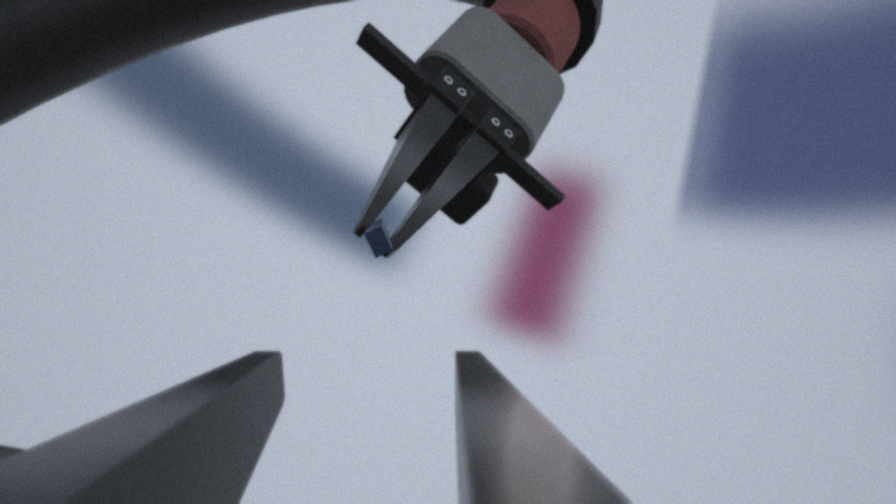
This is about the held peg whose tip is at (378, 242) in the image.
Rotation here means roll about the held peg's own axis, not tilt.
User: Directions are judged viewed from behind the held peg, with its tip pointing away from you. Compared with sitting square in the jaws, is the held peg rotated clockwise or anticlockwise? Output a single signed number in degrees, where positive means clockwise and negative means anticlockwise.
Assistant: -26
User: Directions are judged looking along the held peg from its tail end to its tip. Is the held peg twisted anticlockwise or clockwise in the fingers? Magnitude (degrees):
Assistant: 26° anticlockwise
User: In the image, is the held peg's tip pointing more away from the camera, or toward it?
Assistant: toward
